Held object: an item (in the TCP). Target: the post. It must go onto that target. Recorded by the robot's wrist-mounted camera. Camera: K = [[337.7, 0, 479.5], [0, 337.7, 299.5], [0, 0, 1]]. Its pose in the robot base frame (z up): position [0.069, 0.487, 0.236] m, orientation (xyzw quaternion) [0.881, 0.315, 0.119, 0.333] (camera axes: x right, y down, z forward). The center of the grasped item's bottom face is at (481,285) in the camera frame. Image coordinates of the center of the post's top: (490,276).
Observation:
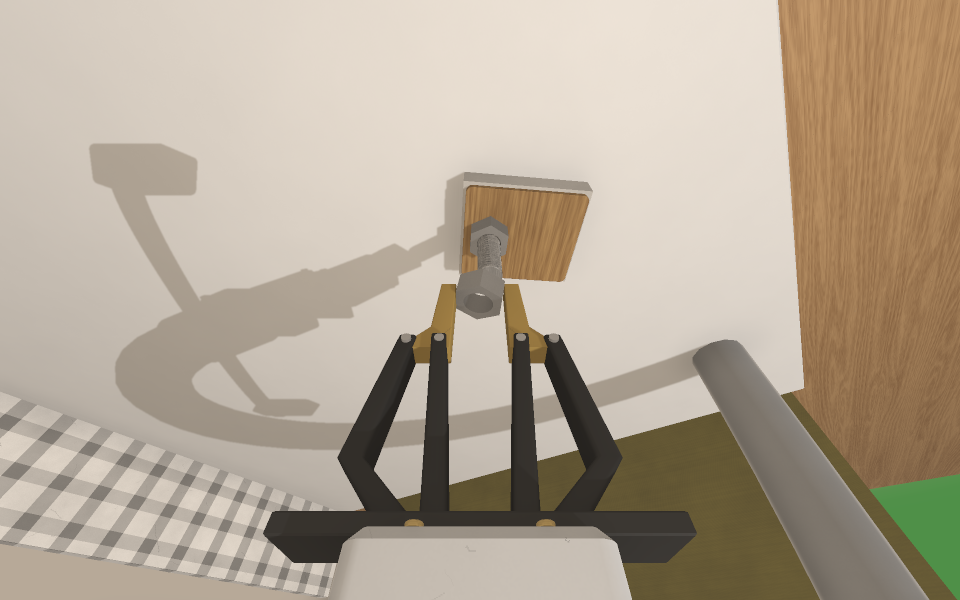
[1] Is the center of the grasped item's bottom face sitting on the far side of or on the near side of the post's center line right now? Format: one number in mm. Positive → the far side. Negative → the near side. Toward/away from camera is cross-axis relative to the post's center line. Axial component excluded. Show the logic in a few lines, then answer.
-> Leading end at (481,285), post at (490,276)
Gap along the axis ≈ 12.1 mm
Pushed straight on, it lands at (481,273)
Its miss has a component of 2.9 px to the near side
Scale that way ≈ 1.3 px/mm
Offset = 2.9 / 1.3 = 2.2 mm
Answer: -2.2

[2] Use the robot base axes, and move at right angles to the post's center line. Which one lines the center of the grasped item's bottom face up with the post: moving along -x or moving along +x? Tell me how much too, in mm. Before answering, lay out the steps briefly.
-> Move right ≈ 5.0 mm, along [0.76, 0.66, 0.00]
Move to the far side ≈ 2.2 mm, along [0.66, -0.76, 0.00]
x: 5.0 × 0.76 + 2.2 × 0.66 = 5.3 mm
Answer: 5.3 mm +x

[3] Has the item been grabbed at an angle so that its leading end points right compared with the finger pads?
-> yes

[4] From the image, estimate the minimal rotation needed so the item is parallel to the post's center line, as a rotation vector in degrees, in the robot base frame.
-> [-11, 2, 0]

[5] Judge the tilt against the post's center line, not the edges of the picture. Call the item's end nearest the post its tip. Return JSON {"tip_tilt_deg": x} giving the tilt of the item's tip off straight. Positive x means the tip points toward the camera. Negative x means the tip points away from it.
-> {"tip_tilt_deg": 8}

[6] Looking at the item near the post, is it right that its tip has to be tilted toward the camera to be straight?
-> No

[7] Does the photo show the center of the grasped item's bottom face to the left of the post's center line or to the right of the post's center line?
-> left

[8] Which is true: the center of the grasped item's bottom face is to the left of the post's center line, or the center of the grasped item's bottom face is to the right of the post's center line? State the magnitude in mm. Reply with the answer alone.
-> 5.0 mm left

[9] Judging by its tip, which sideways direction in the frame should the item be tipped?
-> Left

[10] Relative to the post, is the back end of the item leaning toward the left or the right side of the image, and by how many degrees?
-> Toward the left side, 9 degrees
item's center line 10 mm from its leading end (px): (479,298)
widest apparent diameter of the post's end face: 23 px
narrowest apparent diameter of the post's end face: 19 px
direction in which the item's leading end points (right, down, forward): [0.15, -0.75, 0.65]
